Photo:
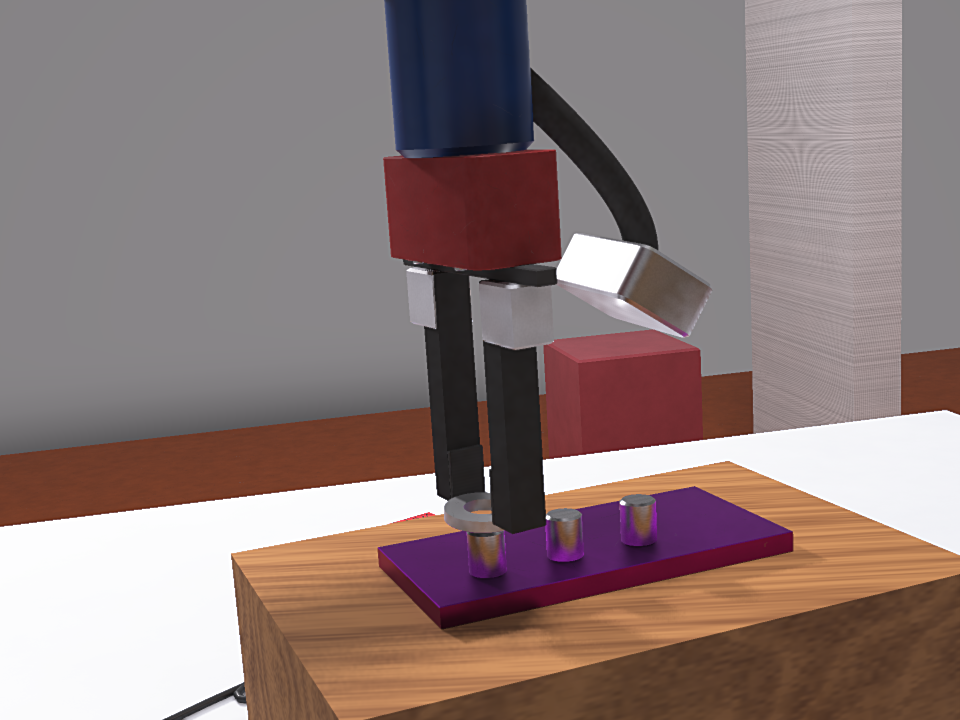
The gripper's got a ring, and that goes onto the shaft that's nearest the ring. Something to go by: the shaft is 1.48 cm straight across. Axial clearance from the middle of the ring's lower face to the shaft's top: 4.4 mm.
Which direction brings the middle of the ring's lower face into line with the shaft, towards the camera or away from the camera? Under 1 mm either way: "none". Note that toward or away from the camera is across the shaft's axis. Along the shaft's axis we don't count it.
none
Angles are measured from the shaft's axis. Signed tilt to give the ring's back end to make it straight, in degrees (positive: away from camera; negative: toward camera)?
+4°
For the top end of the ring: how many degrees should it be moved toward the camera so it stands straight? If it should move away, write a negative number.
-4°
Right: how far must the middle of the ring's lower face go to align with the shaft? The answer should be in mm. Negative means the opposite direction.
0.2
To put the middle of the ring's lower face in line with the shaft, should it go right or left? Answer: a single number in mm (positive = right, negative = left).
0.2
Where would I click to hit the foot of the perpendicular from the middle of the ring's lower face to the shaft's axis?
(484,517)
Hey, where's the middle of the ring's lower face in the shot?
(483,517)
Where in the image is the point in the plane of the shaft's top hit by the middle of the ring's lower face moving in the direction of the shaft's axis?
(484,528)
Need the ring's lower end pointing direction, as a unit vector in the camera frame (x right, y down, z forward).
[0.01, 0.97, 0.25]
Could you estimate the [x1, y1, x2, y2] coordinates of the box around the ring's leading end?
[444, 503, 523, 533]
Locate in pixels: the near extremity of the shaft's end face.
(485,533)
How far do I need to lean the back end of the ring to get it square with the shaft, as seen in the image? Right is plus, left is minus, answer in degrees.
-3°
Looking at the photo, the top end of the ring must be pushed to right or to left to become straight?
left
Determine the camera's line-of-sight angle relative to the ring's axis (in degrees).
68°
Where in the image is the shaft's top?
(485,528)
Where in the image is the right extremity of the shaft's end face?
(501,527)
